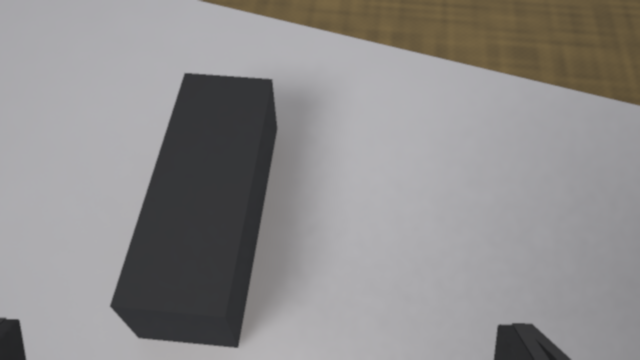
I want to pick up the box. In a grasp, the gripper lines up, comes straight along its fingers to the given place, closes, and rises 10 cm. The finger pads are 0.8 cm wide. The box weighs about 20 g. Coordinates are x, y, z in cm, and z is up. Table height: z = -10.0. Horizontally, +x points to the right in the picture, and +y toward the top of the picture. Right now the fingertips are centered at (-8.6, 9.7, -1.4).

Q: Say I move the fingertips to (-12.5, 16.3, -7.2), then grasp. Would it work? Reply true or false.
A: true
